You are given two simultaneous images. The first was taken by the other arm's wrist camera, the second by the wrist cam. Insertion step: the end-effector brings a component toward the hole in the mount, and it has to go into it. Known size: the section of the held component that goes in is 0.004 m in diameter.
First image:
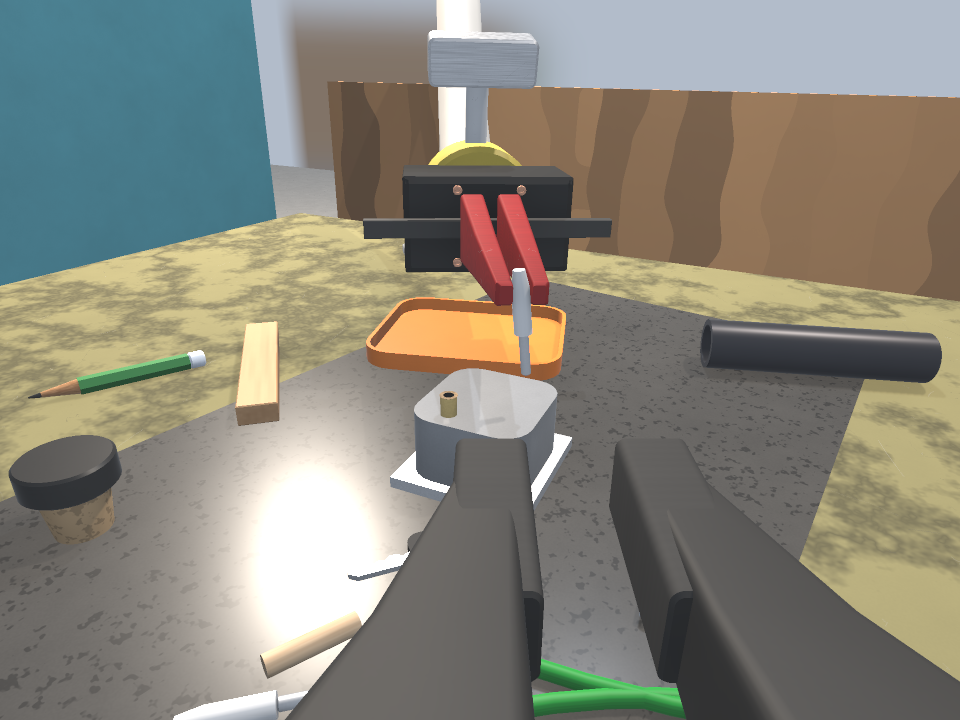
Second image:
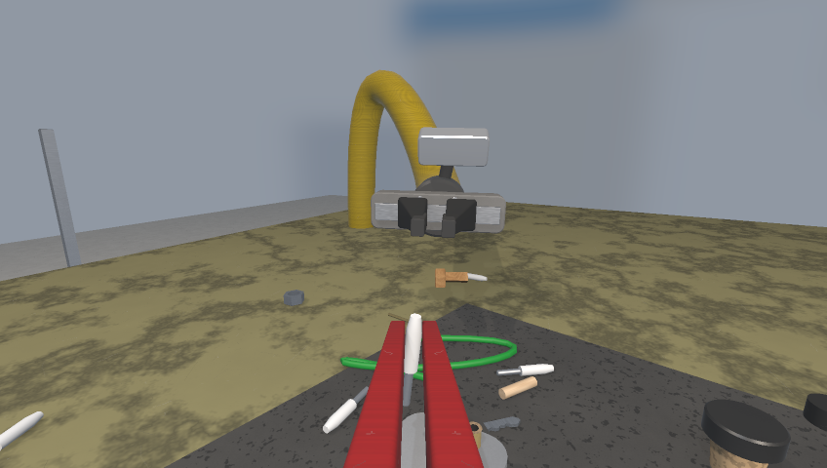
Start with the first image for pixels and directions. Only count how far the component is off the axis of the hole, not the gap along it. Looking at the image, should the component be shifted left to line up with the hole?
Yes

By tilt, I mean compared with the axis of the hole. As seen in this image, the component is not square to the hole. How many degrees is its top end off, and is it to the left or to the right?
6.2 degrees, to the left

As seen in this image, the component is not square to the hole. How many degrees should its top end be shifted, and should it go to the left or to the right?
6.2 degrees, to the right
